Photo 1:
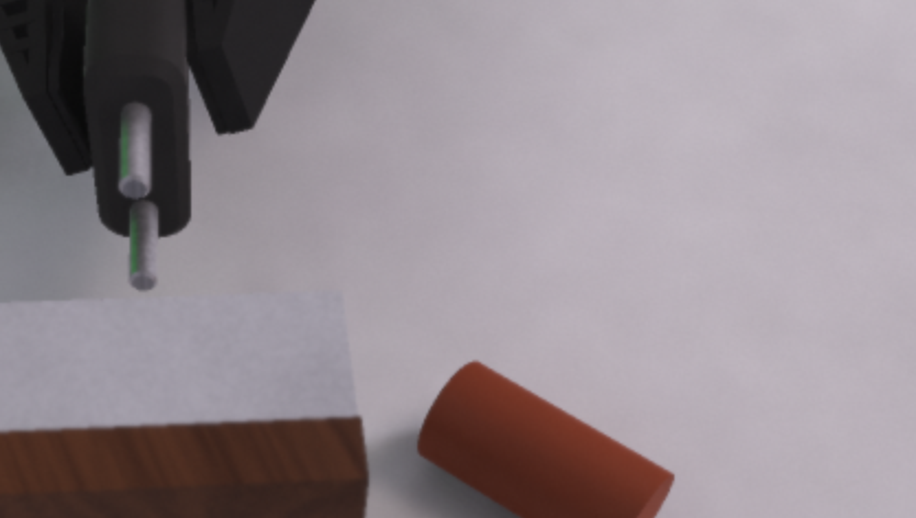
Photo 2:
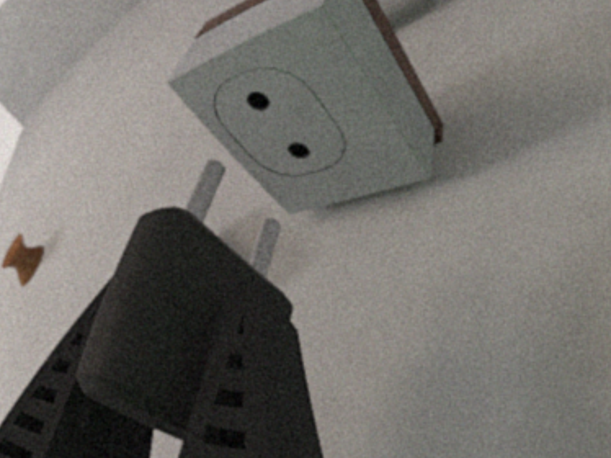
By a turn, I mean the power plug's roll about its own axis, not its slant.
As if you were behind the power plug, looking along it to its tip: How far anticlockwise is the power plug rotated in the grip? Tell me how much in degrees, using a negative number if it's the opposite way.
17

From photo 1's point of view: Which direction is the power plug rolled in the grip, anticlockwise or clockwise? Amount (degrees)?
Clockwise, 17 degrees

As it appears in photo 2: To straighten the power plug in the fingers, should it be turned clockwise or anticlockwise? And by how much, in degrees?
Clockwise, 17 degrees
